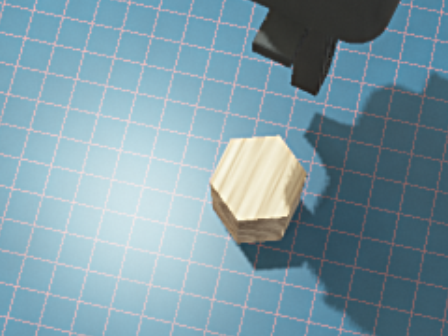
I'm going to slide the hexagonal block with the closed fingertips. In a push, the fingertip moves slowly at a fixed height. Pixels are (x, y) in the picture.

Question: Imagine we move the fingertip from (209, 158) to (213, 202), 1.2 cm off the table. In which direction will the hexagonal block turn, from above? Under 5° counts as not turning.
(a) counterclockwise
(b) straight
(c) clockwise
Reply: a
